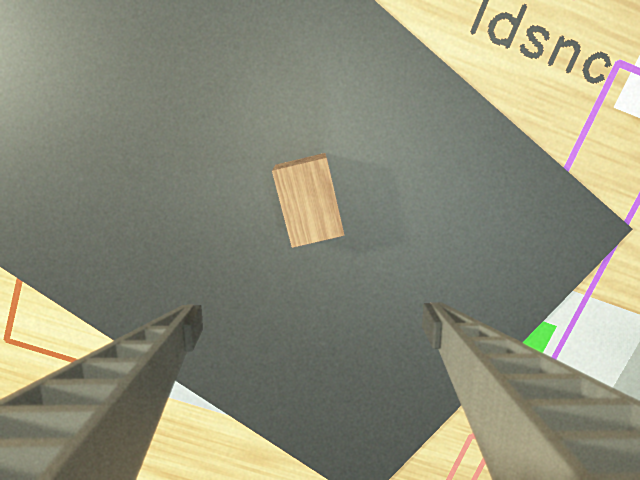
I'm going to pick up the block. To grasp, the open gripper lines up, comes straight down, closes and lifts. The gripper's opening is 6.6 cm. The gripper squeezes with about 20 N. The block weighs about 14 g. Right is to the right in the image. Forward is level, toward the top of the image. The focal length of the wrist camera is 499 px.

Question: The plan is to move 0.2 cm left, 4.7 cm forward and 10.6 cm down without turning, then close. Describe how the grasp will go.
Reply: The fingers miss it, and close on air.
